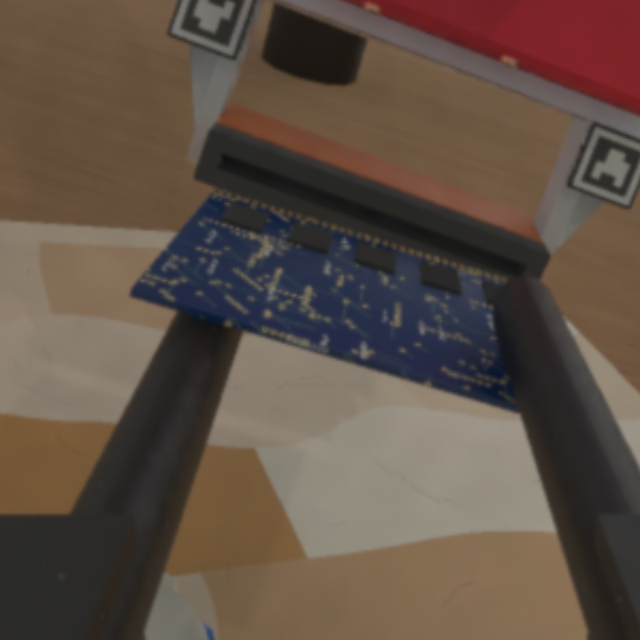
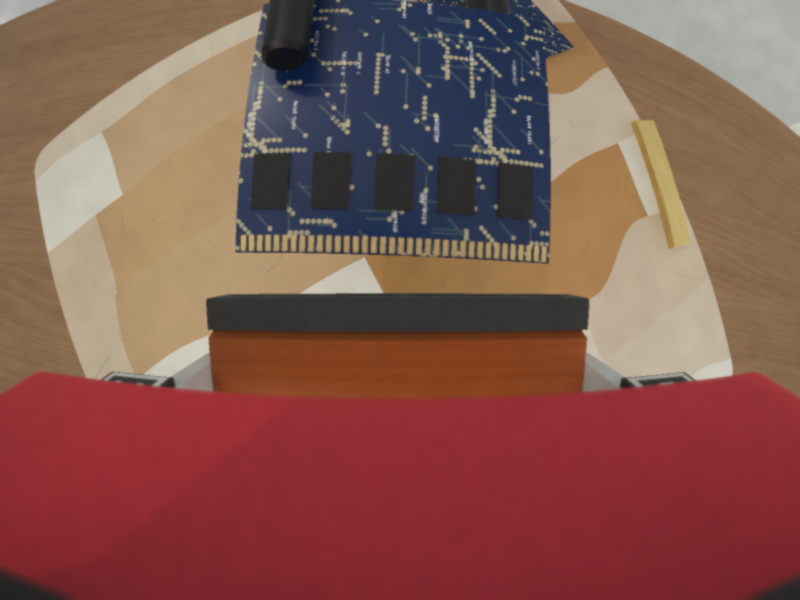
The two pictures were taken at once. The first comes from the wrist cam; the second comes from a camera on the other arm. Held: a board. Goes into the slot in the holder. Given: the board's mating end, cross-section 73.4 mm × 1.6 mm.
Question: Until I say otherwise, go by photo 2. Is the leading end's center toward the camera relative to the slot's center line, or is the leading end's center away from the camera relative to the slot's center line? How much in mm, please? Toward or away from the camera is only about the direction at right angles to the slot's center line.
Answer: Away, 2.8 mm
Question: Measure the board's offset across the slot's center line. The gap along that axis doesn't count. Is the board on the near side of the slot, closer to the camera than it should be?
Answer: No
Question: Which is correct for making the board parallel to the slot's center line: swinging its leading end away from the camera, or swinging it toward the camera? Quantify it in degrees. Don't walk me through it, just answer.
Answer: Toward, 1°
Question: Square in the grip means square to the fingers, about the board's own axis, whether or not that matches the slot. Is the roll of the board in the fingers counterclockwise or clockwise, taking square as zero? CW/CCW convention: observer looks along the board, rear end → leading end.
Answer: Clockwise
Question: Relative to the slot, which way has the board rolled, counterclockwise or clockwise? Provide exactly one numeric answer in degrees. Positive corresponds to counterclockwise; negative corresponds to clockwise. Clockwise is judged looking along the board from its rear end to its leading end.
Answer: 4
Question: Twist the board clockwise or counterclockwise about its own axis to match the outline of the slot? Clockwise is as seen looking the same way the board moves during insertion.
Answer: Clockwise
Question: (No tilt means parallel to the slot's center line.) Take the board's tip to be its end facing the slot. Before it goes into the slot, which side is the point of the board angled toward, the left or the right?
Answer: It's angled toward the left.
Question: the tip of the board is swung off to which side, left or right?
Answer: left
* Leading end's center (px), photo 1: (372, 240)
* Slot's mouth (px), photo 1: (374, 217)
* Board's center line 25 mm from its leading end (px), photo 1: (369, 275)
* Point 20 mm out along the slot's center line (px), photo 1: (374, 244)
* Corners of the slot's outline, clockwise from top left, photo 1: (221, 153), (527, 265), (520, 279), (216, 168)
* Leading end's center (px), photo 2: (394, 255)
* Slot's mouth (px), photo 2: (397, 295)
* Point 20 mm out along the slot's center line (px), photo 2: (397, 203)
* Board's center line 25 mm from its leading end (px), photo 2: (398, 147)
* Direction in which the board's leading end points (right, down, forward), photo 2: [-0.04, 0.99, 0.12]
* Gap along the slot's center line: 8.6 mm
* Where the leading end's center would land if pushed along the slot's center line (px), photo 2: (394, 294)
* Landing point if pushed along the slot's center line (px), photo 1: (372, 228)
